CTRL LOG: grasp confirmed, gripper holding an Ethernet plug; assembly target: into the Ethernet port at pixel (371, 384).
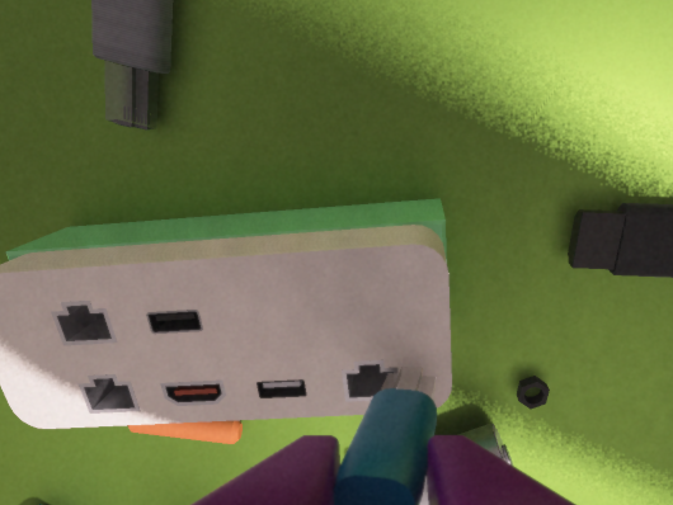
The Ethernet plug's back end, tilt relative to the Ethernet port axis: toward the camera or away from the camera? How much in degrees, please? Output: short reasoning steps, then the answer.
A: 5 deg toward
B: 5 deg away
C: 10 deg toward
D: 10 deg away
If it were straight, the Ethernet plug would be seen about 29° from end-on
It's seen about 24° from end-on
Its back end leans 29 - 24 = 5° toward the camera, so its tip points away from the camera
=> A

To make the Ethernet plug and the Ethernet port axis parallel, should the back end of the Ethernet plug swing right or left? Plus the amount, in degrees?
7 deg right

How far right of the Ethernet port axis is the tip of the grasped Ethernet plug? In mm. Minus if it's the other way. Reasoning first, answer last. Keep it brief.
Tip at (411, 386), Ethernet port at (371, 384)
Gap along the axis ≈ 2.7 mm
Pushed straight in, it lands at (411, 381)
Its miss has a component of 40.3 px right
Scale that way ≈ 3.99 px/mm
Offset = 40.3 / 3.99 = 10.1 mm
=> 10.1

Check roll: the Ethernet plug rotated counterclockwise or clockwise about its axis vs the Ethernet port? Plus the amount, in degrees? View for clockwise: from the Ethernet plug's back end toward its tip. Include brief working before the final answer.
Across its tip, its midline runs from (388, 385) to (435, 388)
Matched to the Ethernet port, that would run from (388, 386) to (435, 386)
So it's rolled about 5° clockwise
=> 5 deg clockwise

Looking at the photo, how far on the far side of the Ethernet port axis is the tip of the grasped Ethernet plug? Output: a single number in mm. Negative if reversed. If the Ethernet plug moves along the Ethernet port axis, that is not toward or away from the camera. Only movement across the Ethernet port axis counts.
-1.7

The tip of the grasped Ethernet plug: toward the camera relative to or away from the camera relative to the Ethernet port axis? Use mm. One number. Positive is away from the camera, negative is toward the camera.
-1.7

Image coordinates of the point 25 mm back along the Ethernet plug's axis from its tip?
(396, 433)

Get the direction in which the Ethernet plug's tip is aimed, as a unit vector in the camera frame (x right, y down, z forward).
[0.17, -0.36, 0.92]
